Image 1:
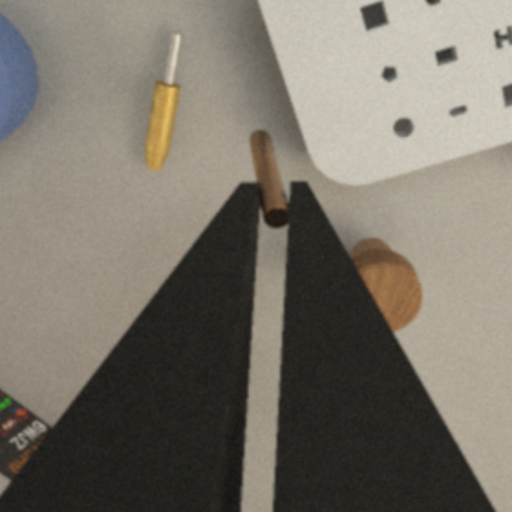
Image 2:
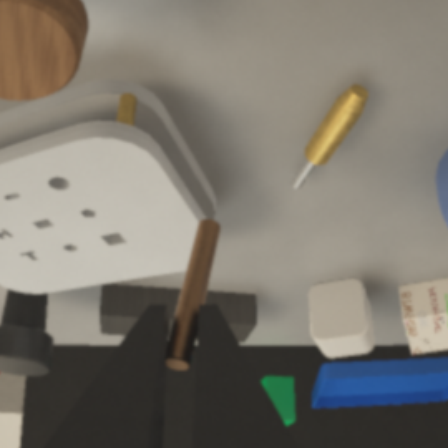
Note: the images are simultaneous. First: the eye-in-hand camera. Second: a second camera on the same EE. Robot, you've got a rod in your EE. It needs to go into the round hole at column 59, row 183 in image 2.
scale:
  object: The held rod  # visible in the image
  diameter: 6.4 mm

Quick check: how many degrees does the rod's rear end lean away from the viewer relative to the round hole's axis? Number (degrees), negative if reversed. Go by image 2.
-7
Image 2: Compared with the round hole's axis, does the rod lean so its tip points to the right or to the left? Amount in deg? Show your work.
Tip at (209,225)
30 mm back along its center line: (187,318)
If it were straight, that would be at (209,328)
The difference has a component of 24.0 px to the left
At about 4.0 px/mm, that's 24.0 / 4.0 = 6.0 mm
Its rear end leans asin(6.0 / 30) = 12° that way, so its tip points to the right
Final answer: 12 deg right
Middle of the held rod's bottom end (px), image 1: (259,139)
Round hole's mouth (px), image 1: (403,127)
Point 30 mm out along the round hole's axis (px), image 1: (422,156)
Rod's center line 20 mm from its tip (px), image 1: (267,171)
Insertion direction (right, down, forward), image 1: [0.00, -0.37, 0.93]
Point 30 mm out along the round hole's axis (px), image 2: (44,274)
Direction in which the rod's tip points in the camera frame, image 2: [0.17, -0.85, 0.50]
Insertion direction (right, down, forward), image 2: [-0.01, -0.93, 0.37]
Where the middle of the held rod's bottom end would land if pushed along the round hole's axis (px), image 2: (210,180)
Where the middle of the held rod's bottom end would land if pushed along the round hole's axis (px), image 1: (264,126)
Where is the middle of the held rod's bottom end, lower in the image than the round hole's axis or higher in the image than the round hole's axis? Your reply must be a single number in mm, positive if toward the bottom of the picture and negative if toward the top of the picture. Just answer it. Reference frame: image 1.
-0.6
